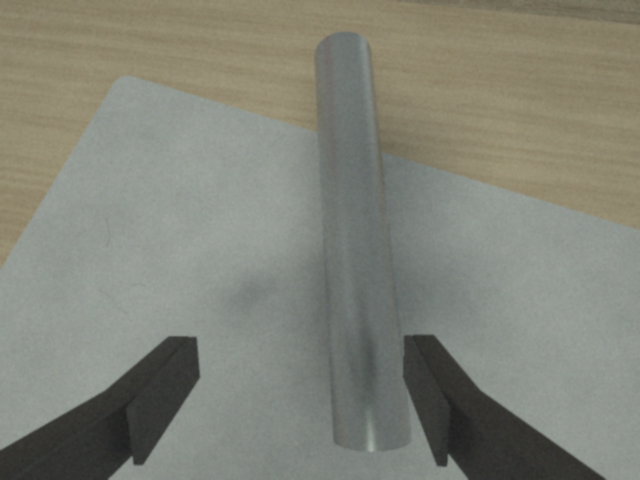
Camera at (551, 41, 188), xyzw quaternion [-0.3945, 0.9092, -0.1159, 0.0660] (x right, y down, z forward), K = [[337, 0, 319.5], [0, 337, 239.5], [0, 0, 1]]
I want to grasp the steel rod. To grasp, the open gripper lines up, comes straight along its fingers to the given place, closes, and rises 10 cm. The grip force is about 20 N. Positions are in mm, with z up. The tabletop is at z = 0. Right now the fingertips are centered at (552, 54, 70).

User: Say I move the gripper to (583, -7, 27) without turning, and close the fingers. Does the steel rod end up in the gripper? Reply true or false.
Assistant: false

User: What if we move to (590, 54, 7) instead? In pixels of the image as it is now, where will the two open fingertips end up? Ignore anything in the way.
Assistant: (199, 293) and (325, 292)

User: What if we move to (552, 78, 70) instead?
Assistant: (139, 410) and (349, 410)

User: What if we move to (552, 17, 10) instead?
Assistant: (297, 298) and (428, 297)

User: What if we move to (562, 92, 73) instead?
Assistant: (81, 419) and (297, 419)

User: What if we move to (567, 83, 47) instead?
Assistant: (140, 376) and (311, 376)

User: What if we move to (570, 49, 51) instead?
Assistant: (199, 309) and (369, 307)

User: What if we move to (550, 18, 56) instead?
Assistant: (286, 292) and (463, 290)

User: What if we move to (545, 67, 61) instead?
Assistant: (190, 397) and (385, 397)
